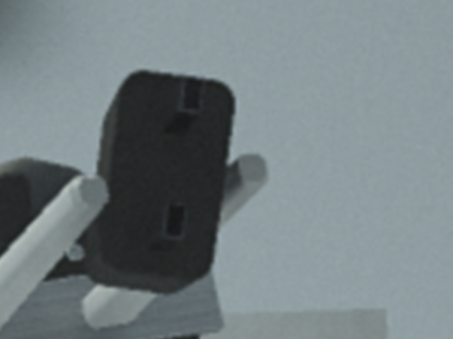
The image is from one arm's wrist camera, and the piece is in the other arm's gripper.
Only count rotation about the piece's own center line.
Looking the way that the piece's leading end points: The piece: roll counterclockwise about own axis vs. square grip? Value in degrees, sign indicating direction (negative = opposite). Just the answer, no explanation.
17
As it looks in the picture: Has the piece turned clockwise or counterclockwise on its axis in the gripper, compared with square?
Clockwise
